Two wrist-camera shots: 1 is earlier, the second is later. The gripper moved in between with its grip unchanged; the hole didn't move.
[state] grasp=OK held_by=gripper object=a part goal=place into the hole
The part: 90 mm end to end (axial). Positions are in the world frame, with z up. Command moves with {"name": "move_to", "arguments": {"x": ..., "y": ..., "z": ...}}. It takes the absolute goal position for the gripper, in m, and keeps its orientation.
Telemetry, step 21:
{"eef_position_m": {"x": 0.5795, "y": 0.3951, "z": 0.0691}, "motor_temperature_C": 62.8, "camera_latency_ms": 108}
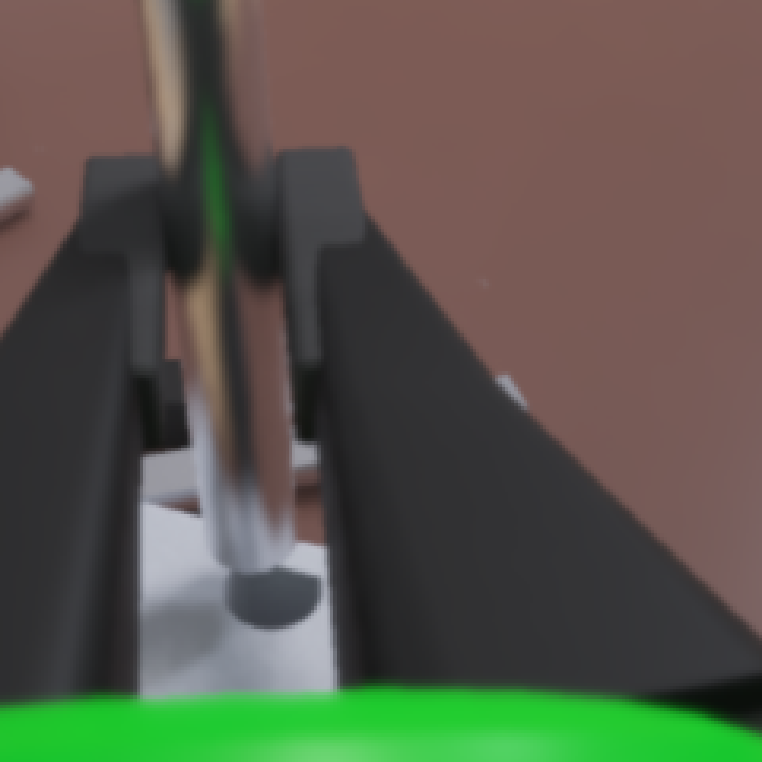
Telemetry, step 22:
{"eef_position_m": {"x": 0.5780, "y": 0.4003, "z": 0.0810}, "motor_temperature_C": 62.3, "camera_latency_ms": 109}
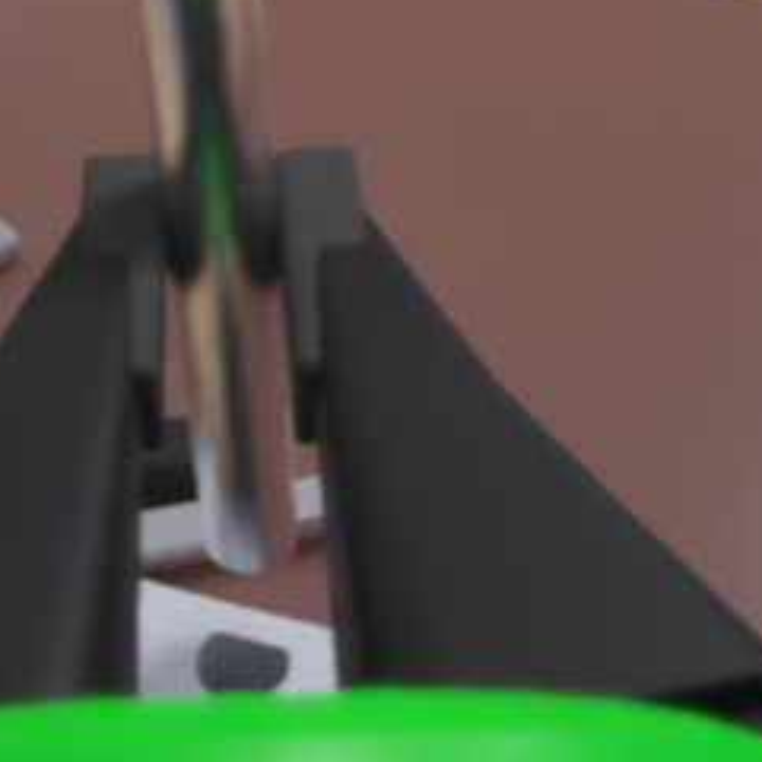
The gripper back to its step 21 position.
{"name": "move_to", "arguments": {"x": 0.5795, "y": 0.3951, "z": 0.0691}}
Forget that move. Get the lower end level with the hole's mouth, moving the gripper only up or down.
{"name": "move_to", "arguments": {"x": 0.5780, "y": 0.4003, "z": 0.0605}}
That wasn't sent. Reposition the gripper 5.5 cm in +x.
{"name": "move_to", "arguments": {"x": 0.6330, "y": 0.4003, "z": 0.0810}}
